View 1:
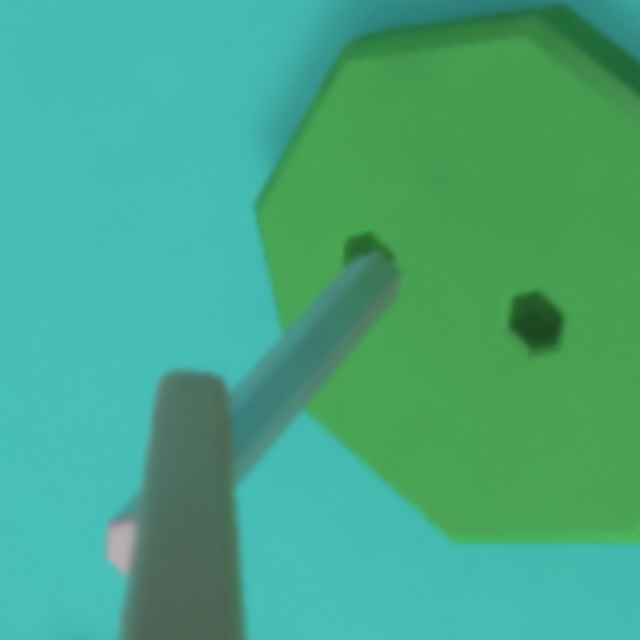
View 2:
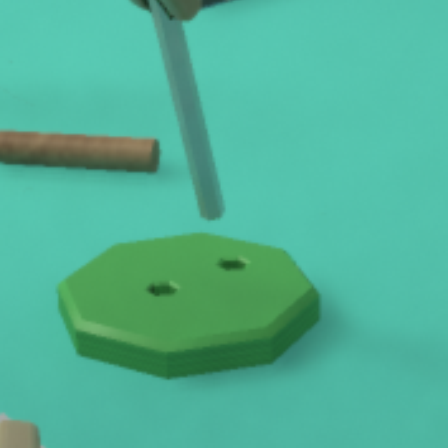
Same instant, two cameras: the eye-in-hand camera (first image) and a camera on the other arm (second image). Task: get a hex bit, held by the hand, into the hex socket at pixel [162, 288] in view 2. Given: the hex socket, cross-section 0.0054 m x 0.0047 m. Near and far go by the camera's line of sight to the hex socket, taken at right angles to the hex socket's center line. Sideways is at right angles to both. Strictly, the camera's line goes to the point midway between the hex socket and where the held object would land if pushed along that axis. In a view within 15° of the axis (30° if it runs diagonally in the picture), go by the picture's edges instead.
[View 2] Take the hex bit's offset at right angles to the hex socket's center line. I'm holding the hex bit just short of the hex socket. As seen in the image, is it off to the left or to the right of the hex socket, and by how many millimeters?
To the right, 9.5 mm

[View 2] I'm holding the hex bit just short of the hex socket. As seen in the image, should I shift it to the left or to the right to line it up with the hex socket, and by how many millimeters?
To the left, 9.5 mm

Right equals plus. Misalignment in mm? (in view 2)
9.5 mm

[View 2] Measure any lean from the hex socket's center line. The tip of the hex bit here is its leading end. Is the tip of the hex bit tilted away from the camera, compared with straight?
Yes

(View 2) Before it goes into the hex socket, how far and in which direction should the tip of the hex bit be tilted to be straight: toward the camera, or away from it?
9.9° toward the camera

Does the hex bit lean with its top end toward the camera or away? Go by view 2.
toward

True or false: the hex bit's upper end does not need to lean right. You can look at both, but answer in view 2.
false

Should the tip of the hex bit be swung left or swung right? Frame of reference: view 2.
It should be swung left.

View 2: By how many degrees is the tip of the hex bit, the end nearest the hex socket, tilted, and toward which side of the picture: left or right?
9.8° to the right
